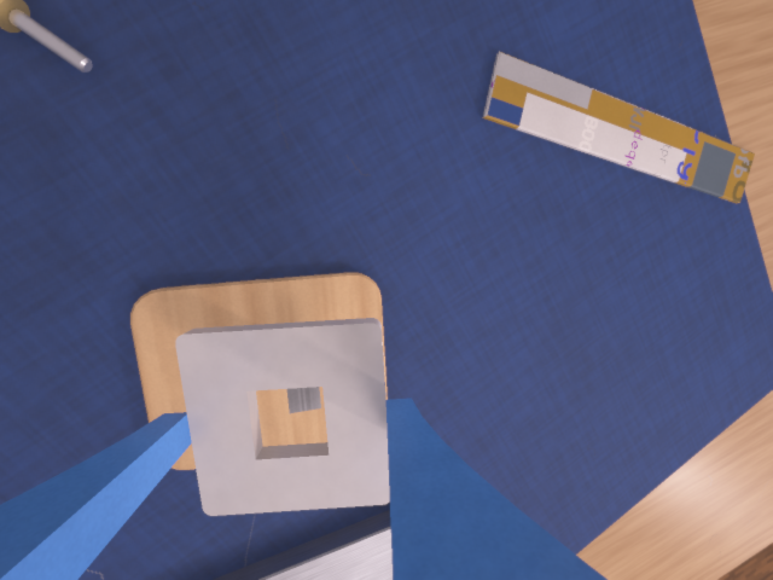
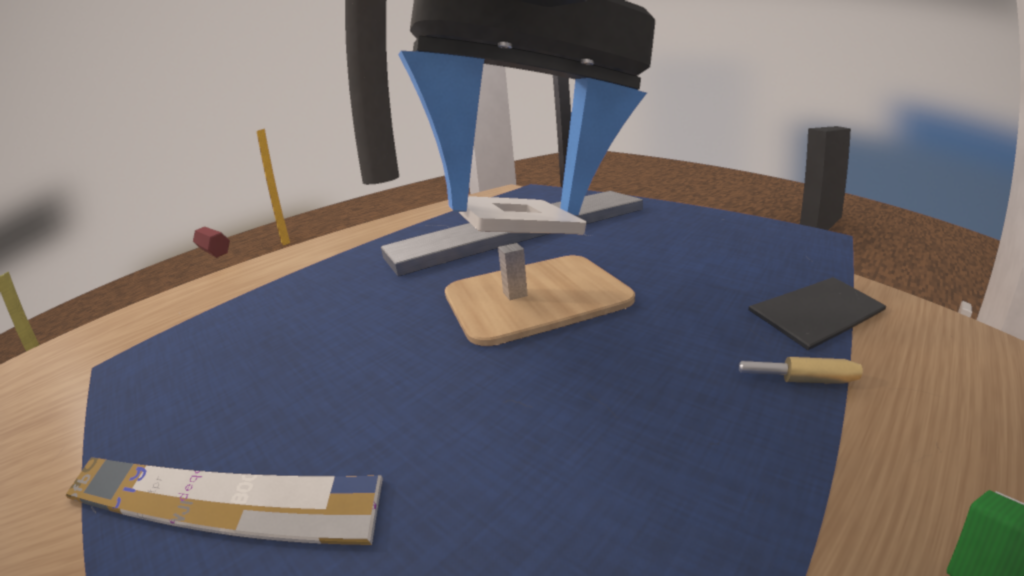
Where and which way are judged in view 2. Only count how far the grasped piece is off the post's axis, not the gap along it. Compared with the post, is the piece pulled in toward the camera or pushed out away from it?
Pulled in
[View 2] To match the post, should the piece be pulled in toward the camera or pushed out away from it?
Pushed out
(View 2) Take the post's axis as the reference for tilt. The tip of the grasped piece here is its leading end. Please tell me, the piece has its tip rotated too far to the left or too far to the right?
Too far to the left.
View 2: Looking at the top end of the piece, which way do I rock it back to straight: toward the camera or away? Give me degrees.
Toward the camera, 4.1°
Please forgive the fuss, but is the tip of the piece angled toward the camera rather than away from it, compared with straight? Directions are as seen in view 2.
Yes
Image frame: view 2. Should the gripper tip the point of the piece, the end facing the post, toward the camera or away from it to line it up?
Away from it
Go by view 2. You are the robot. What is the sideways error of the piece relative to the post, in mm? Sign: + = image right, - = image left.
+3 mm
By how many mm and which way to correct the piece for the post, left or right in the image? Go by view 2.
3 mm left
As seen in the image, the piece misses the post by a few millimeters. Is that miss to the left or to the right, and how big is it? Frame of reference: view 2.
To the right, 3 mm
